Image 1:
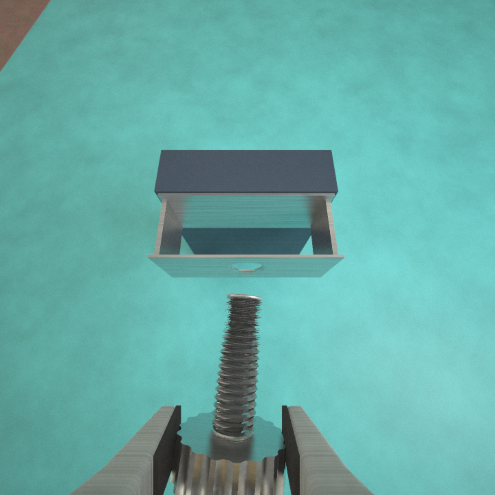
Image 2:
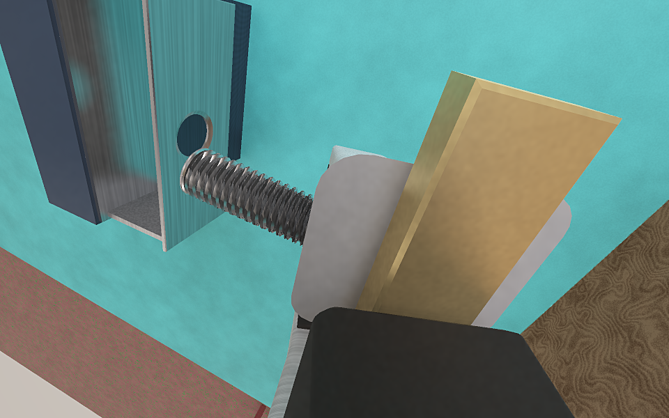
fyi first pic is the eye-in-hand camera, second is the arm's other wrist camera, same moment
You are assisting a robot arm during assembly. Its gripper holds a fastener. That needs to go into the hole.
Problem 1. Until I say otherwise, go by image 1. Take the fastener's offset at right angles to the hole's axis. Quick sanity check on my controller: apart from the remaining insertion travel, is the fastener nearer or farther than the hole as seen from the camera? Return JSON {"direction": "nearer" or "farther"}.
{"direction": "nearer"}
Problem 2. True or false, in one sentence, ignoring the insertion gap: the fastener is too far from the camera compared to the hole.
False, it is not too far from the camera.
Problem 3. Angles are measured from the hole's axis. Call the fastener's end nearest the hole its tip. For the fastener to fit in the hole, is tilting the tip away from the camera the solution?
Yes
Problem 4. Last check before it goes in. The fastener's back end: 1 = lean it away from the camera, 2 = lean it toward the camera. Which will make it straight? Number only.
2
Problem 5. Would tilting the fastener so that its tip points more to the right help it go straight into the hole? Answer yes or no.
no
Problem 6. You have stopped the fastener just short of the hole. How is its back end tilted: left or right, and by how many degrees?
Left, 5°
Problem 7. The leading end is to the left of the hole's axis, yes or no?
Yes
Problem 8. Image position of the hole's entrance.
(246, 268)
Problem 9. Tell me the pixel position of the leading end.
(245, 296)
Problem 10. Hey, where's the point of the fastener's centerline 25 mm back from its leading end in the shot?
(240, 347)
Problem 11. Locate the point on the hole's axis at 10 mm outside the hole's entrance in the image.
(246, 283)
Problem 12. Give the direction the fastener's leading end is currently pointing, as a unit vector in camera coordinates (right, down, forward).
[0.09, -0.95, 0.29]
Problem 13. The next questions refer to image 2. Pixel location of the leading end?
(196, 170)
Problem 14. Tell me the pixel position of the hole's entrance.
(195, 136)
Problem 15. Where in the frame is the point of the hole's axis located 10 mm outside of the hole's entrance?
(213, 143)
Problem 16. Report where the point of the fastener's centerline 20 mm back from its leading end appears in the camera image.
(242, 191)
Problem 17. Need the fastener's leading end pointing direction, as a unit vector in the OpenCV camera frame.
[-0.91, -0.40, 0.07]
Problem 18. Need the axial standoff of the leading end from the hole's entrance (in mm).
22
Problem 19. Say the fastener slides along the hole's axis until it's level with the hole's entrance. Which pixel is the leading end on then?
(149, 151)
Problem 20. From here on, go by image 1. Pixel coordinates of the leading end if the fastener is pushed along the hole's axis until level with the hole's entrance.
(245, 255)
